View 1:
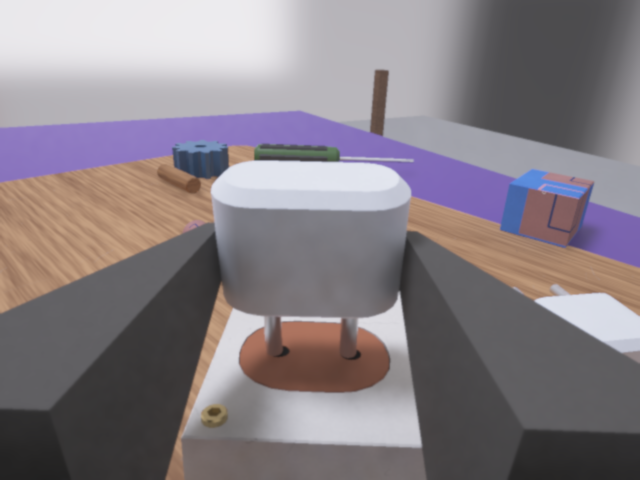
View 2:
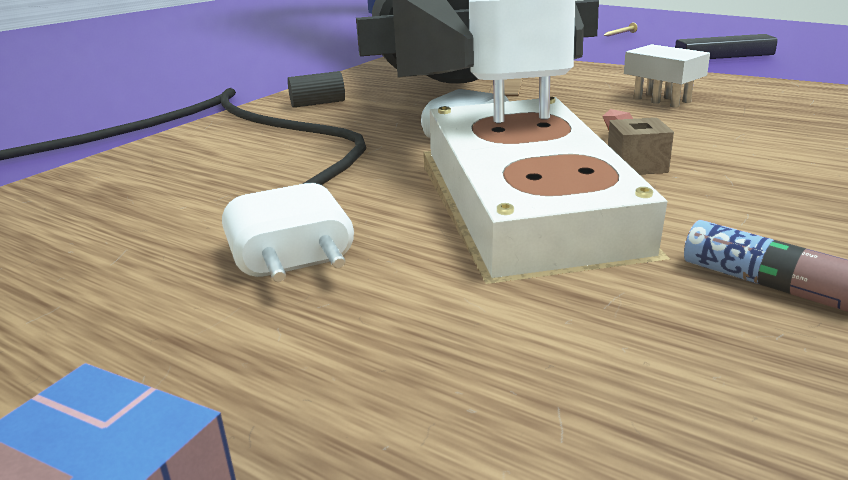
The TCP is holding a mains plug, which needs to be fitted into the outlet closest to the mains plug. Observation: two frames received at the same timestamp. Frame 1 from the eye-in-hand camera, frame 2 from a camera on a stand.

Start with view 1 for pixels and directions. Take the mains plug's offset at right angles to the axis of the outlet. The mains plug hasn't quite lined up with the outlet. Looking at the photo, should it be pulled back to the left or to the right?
It should be pulled back to the right.

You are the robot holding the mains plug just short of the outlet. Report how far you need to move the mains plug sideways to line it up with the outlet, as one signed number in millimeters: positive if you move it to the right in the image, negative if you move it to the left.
+1 mm

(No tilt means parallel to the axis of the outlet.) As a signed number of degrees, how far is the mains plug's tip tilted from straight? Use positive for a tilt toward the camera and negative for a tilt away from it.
-11°

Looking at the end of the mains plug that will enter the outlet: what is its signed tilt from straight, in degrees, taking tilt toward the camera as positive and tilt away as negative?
-11°

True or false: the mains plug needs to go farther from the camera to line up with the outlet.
True

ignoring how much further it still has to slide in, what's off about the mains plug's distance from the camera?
it's too close
